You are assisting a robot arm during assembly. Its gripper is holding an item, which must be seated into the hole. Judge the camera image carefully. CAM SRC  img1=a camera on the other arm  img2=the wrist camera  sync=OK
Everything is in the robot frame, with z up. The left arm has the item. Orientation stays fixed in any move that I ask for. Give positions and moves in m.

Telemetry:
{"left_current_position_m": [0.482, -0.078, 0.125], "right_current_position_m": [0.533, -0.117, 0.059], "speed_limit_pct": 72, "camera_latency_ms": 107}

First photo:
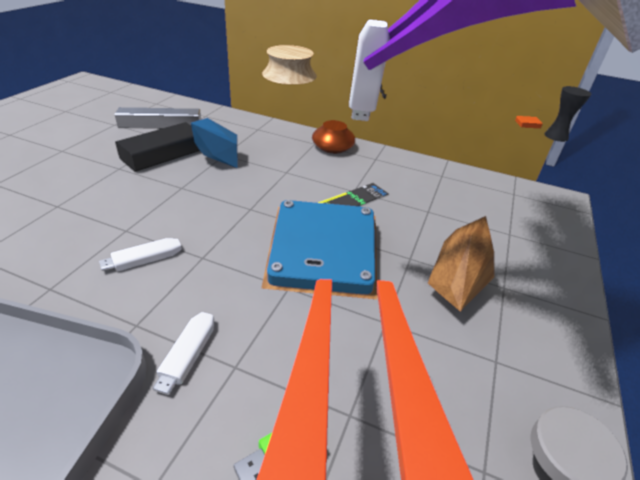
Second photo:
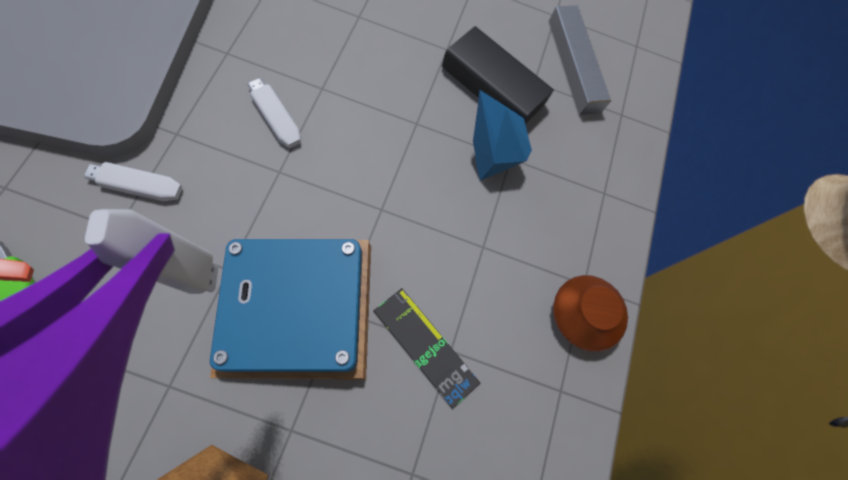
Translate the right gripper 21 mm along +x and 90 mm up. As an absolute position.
[0.554, -0.117, 0.149]
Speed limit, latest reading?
72%
